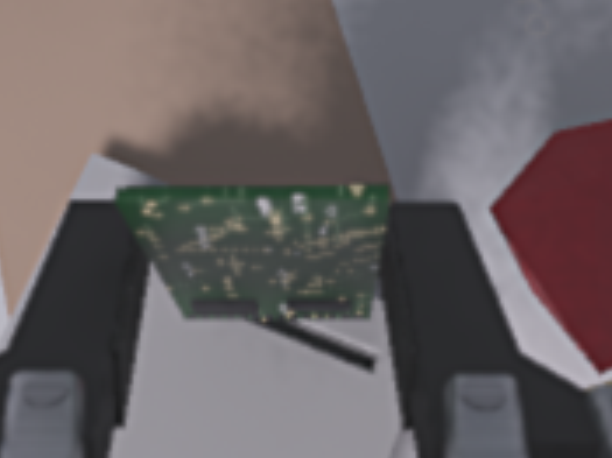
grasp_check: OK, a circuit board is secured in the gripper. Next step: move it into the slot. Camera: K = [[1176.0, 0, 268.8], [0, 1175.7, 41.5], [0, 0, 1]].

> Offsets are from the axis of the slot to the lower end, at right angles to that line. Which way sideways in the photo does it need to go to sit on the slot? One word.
right
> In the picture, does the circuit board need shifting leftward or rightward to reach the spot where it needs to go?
It needs shifting rightward.
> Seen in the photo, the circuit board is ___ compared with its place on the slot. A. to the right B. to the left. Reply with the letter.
B
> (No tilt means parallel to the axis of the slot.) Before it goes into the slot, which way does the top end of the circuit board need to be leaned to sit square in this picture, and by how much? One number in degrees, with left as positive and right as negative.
-2°
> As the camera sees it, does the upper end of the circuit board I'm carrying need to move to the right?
Yes
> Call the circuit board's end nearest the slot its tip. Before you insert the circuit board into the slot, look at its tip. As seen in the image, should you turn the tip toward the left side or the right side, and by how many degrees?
The left side, 2 degrees
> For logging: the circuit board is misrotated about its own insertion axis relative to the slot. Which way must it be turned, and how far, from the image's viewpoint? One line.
clockwise 22 degrees
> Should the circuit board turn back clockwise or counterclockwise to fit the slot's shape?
clockwise
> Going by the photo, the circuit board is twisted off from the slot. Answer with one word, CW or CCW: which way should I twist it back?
CW
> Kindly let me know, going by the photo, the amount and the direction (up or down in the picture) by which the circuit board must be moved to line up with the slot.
Down, 1.0 mm
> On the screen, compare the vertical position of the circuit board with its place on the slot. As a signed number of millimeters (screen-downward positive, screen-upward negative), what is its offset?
-1.0 mm
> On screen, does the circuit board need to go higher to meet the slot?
No
